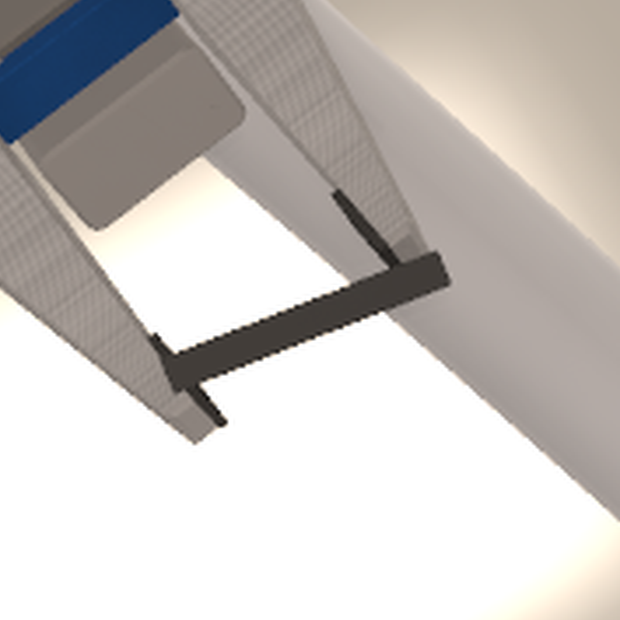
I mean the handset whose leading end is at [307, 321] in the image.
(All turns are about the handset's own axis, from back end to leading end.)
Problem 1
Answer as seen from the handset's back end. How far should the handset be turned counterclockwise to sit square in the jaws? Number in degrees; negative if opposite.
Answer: -16.9
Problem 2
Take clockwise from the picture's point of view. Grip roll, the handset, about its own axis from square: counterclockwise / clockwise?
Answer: clockwise
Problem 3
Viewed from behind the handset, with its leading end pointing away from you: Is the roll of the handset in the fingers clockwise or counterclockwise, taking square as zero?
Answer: counterclockwise
